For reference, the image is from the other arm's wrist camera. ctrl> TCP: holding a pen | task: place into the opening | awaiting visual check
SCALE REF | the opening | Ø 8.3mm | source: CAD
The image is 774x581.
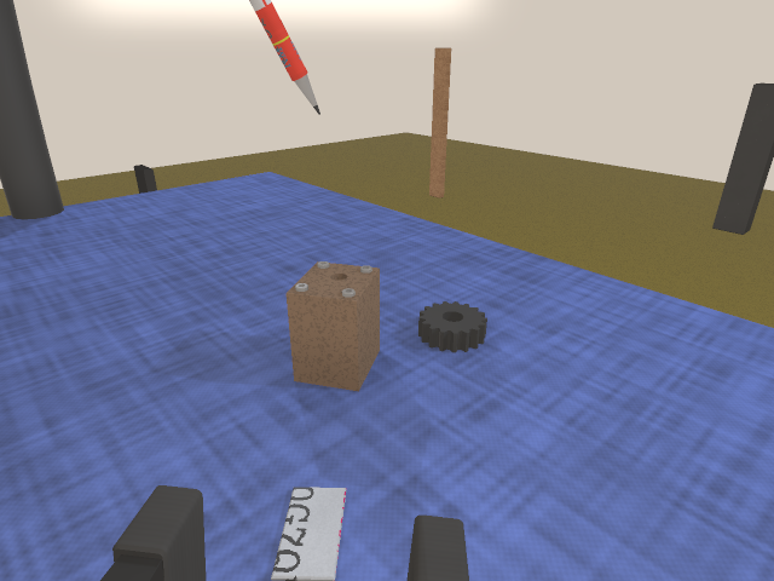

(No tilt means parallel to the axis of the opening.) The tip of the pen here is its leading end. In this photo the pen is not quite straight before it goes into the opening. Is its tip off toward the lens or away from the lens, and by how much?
Away from the lens, 10.7°

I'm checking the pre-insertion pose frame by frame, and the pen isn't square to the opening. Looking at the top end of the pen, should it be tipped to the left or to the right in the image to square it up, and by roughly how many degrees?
To the right, about 25.2°

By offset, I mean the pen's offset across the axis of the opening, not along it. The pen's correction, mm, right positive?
5.2 mm

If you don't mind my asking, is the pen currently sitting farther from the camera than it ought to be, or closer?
closer

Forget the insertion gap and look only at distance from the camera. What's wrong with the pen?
Too close to the camera.

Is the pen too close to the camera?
Yes.
